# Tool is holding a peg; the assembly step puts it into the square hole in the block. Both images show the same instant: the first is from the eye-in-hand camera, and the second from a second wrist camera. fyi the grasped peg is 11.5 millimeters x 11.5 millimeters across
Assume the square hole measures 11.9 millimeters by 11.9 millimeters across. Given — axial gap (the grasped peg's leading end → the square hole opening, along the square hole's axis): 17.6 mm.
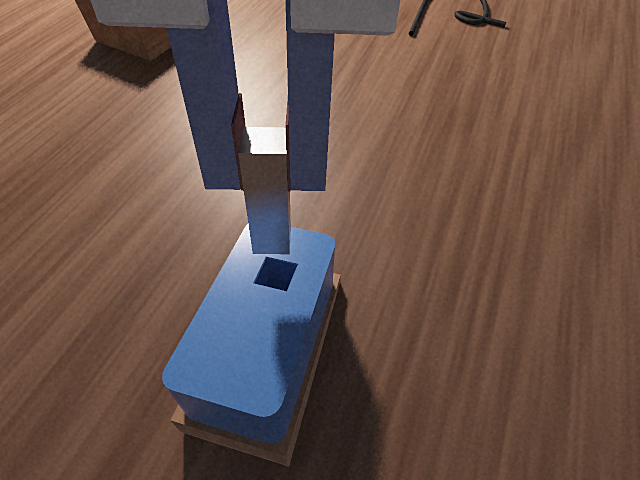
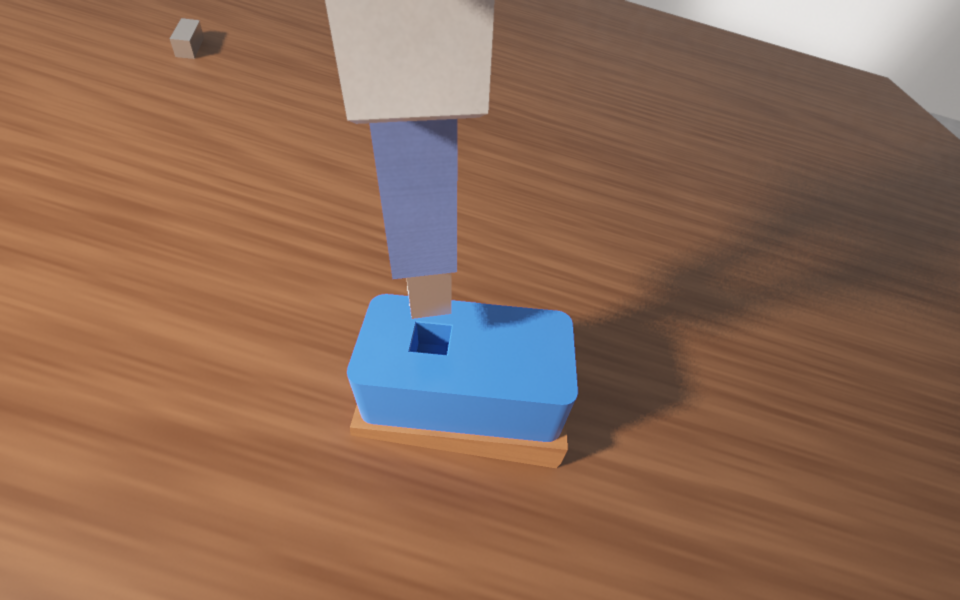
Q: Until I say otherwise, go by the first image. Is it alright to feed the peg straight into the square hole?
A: Not yet. Roll the peg 17 deg clockwise, as seen from its rear end. Then push it straight in.
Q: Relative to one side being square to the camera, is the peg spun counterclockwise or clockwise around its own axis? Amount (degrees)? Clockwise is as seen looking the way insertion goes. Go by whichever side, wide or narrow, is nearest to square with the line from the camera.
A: 7 deg clockwise
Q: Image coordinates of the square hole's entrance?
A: [276, 273]
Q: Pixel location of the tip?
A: [272, 240]
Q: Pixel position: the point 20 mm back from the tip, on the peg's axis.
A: [268, 193]
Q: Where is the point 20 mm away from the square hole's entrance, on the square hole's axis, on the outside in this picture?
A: [271, 235]
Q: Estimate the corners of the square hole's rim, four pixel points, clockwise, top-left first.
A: [266, 257], [297, 264], [286, 290], [254, 282]
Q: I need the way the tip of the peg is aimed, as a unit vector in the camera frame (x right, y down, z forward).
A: [-0.04, 0.68, 0.73]
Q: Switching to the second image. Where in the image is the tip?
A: [429, 301]
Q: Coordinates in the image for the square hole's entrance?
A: [431, 337]
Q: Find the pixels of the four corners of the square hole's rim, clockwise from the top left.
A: [416, 321], [451, 325], [446, 354], [409, 350]
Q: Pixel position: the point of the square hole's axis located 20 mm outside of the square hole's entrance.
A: [428, 296]
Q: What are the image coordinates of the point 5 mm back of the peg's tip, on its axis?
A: [428, 290]
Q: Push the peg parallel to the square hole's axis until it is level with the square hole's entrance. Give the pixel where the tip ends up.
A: [431, 337]
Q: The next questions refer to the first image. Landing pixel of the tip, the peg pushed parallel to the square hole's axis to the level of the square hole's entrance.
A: [276, 273]
